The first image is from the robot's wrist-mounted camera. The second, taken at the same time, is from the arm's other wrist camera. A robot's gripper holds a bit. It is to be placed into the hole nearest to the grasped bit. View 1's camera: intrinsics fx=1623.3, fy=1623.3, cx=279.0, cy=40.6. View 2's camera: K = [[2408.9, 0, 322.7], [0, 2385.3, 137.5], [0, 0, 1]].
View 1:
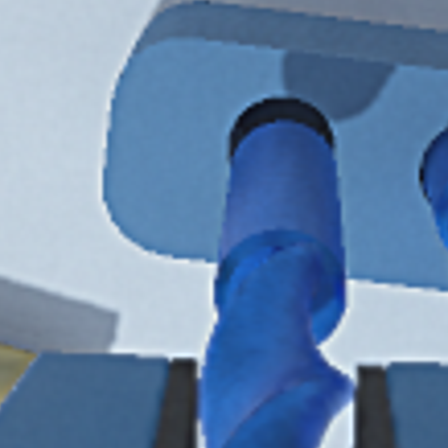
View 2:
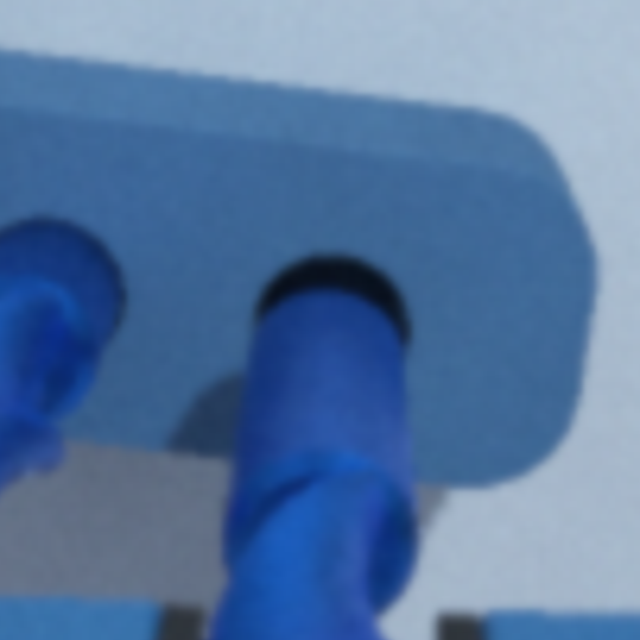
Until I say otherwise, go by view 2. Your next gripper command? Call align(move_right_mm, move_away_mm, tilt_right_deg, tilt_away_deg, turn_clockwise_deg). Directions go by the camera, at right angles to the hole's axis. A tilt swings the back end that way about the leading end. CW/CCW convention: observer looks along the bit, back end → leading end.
align(0.4, 0.0, 0, 0, 0)
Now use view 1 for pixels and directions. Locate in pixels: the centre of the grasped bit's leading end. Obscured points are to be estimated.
(284, 170)
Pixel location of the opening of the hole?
(281, 149)
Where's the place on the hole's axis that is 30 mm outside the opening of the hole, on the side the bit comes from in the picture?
(279, 223)
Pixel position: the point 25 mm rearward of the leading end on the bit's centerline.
(282, 238)
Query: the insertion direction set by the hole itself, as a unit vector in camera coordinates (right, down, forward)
[0.01, -0.19, 0.98]
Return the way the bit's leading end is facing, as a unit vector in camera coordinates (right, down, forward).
[0.01, -0.20, 0.98]
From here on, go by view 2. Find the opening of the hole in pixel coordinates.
(330, 330)
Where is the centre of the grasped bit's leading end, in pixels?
(325, 362)
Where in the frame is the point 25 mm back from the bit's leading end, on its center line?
(322, 463)
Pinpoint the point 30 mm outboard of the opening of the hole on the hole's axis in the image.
(328, 445)
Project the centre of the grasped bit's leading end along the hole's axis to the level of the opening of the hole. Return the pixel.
(326, 330)
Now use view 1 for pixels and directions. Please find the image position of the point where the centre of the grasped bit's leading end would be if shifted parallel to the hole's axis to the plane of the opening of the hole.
(284, 149)
